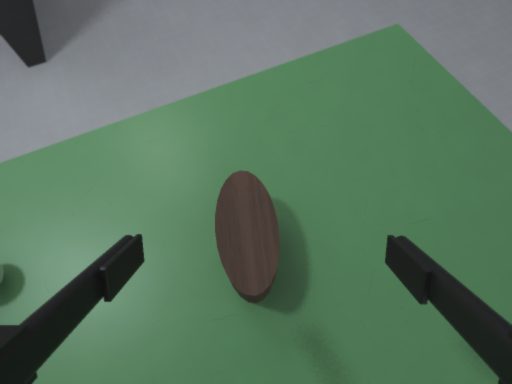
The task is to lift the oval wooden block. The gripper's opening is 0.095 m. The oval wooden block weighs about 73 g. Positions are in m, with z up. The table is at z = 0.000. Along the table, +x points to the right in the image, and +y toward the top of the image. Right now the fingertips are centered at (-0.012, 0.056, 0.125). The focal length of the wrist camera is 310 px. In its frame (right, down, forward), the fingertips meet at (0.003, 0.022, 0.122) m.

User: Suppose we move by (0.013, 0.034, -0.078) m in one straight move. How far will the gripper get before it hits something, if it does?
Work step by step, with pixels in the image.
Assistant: Path of the gripper's tip: (263, 248) to (282, 231)
Height above the table: 0.125 m to 0.047 m
Nothing is in the way.
Answer: All the way

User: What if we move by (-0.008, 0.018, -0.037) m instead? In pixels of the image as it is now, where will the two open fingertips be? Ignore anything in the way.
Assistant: (157, 235) and (338, 235)

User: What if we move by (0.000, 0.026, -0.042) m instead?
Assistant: (177, 224) and (349, 224)

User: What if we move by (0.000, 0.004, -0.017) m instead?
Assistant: (157, 250) and (370, 251)

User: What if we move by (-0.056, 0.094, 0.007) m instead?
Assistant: (61, 67) and (244, 65)

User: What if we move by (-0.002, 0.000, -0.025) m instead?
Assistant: (158, 262) and (363, 264)

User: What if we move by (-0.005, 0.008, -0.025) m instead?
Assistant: (153, 246) and (352, 247)
